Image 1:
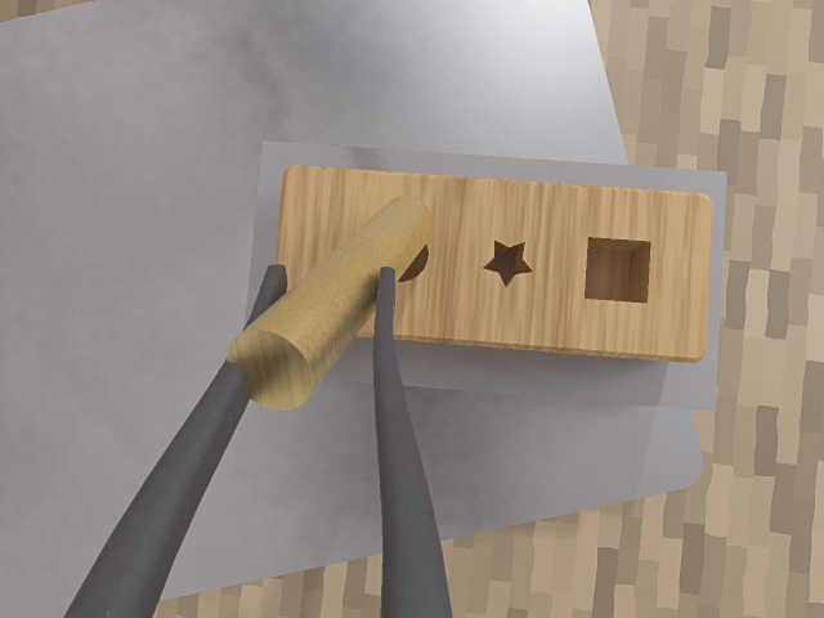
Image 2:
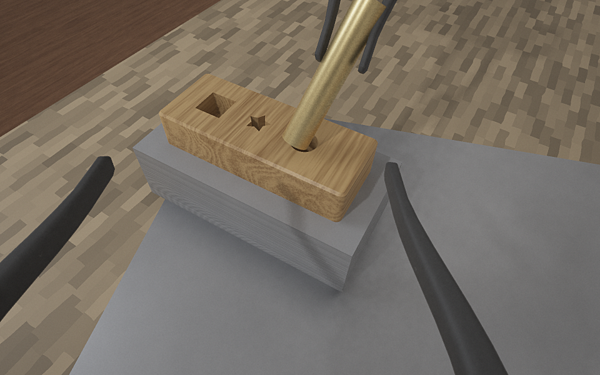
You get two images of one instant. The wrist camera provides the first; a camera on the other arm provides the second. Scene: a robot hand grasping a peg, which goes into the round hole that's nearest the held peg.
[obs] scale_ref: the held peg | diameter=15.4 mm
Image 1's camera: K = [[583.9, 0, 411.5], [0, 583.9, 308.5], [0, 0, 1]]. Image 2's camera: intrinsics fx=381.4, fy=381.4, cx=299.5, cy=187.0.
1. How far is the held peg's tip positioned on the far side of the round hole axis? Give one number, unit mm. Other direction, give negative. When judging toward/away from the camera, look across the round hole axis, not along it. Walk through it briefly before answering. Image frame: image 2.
Tip at (294, 141), round hole at (304, 141)
Gap along the axis ≈ 5.9 mm
Pushed straight in, it lands at (294, 149)
Its miss has a component of 8.0 px to the near side
Scale that way ≈ 1.26 px/mm
Offset = 8.0 / 1.26 = 6.3 mm
So: -6.3
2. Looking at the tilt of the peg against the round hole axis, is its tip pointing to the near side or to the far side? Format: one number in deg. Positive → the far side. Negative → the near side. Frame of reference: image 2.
-23
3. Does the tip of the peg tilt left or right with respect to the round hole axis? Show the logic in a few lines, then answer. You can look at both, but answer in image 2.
Tip at (294, 141)
50 mm back along its center line: (340, 57)
If it were straight, that would be at (297, 61)
The difference has a component of 44.6 px right
At about 2.13 px/mm, that's 44.6 / 2.13 = 20.9 mm
Its top leans asin(20.9 / 50) = 25° that way, so its tip points left
So: left
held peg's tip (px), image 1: (407, 222)
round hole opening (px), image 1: (400, 253)
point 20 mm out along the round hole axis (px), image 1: (396, 241)
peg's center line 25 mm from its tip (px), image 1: (378, 254)
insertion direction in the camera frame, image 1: [0.04, 0.06, 1.00]
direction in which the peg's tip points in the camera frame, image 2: [-0.46, 0.78, 0.44]
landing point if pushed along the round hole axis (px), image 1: (408, 227)
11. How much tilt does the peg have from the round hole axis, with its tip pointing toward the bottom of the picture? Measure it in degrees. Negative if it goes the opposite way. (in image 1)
-29
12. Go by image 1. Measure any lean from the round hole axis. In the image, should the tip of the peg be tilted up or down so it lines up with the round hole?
down
